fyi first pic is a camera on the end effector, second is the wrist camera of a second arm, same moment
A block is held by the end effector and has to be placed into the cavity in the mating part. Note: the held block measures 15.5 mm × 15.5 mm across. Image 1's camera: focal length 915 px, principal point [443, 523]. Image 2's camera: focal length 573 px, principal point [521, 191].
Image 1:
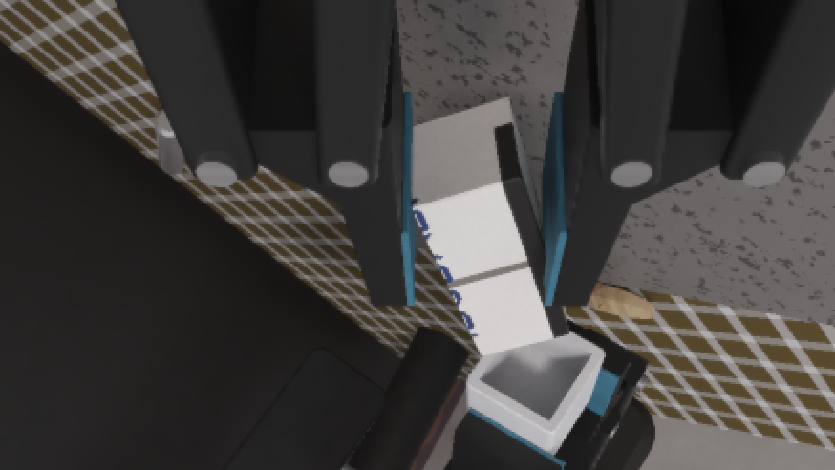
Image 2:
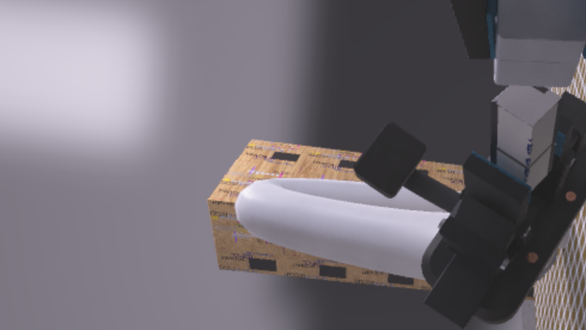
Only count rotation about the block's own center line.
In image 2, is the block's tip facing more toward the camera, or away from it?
Toward
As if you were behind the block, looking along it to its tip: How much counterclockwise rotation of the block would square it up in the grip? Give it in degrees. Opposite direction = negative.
-5
